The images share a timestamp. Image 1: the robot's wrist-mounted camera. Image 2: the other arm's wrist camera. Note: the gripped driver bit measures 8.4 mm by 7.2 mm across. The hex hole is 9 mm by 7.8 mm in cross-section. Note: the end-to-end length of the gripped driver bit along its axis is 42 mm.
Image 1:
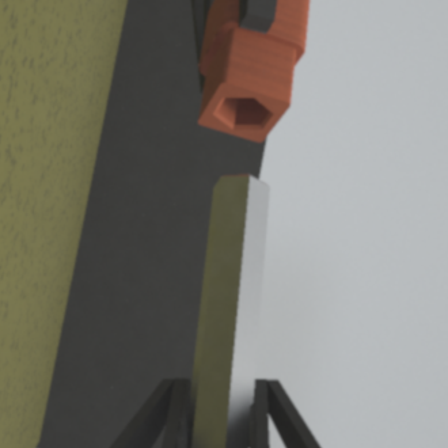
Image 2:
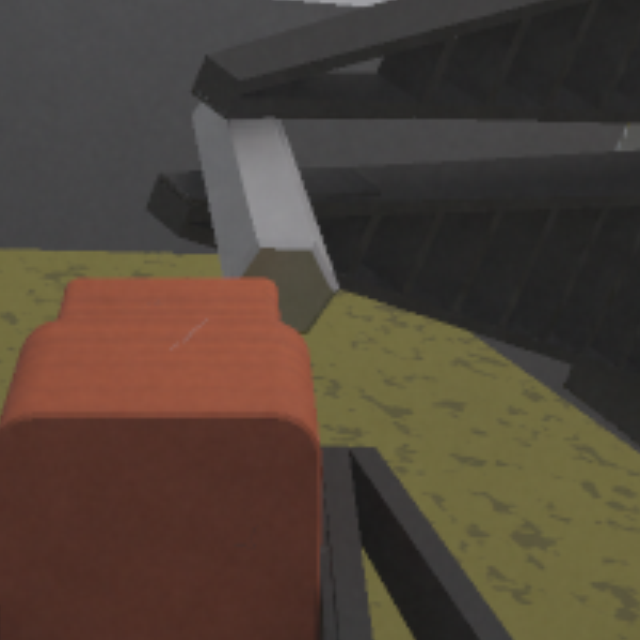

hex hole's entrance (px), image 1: (243, 114)
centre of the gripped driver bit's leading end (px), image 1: (241, 184)
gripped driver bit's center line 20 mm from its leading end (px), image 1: (228, 321)
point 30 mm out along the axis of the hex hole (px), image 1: (219, 285)
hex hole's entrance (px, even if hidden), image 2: (171, 369)
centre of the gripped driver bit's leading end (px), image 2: (283, 289)
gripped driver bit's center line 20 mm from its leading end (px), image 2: (257, 195)
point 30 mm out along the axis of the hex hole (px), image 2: (183, 223)
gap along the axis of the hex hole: 1.7 cm
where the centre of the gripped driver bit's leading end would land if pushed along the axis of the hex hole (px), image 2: (291, 383)
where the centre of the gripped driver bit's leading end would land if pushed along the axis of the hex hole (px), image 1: (254, 88)
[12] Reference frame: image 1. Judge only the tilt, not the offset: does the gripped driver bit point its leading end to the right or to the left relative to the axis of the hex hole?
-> left
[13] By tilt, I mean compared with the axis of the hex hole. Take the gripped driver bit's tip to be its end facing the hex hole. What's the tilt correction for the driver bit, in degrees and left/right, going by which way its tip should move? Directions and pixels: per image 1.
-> 1.8° right
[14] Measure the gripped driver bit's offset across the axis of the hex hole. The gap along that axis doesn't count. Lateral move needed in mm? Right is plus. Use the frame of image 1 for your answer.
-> -1 mm
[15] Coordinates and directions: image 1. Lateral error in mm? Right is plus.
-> 1 mm
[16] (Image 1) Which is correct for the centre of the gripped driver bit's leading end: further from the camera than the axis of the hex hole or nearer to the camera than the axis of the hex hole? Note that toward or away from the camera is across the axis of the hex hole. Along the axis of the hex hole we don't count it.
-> nearer
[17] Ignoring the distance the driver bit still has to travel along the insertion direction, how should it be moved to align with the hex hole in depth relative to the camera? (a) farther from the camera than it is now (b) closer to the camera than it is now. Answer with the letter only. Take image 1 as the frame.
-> a
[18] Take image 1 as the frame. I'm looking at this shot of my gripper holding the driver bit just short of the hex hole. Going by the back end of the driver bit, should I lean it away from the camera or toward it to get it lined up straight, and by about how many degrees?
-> Toward the camera, 5.1°
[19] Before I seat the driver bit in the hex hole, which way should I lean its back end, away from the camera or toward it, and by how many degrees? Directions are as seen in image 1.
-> Toward the camera, by 5.1 degrees.
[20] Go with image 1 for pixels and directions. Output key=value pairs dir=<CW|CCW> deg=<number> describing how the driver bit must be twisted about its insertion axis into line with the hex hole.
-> dir=CW deg=3.6
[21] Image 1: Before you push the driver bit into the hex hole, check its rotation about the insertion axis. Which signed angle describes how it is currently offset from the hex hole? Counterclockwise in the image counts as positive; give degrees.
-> +3.6°
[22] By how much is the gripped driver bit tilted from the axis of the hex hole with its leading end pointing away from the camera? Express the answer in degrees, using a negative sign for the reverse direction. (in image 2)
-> +3.2
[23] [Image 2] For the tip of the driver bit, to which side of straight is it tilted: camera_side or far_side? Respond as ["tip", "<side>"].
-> ["tip", "far_side"]
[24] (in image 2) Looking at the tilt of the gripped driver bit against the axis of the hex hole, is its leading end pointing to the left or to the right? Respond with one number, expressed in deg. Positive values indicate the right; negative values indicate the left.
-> +4.4
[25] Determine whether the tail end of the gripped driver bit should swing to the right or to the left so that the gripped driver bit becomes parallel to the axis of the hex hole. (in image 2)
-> right
